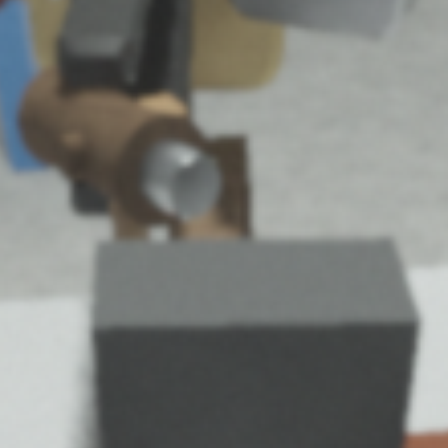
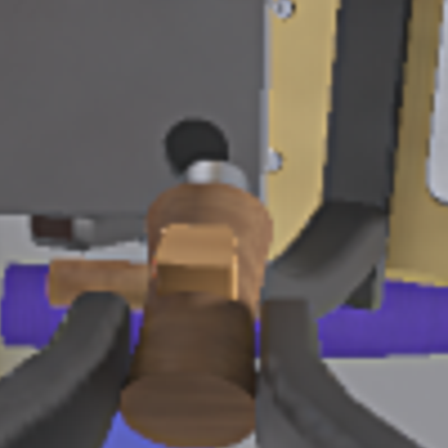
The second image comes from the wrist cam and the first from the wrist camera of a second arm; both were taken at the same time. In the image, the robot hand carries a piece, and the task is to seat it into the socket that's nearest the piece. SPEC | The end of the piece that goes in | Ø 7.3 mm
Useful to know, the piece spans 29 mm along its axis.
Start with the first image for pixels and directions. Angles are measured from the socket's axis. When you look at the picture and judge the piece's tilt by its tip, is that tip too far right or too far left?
The tip is too far right.
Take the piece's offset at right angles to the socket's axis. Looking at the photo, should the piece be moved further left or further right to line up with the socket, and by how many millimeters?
Further left, 1.1 mm
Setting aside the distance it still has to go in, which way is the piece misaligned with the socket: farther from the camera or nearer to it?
Nearer
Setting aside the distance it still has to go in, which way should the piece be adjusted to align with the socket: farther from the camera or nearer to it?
Farther
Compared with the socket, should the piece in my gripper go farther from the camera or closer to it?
It should go farther from the camera.
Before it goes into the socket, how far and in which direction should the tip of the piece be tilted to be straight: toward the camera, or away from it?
2° away from the camera
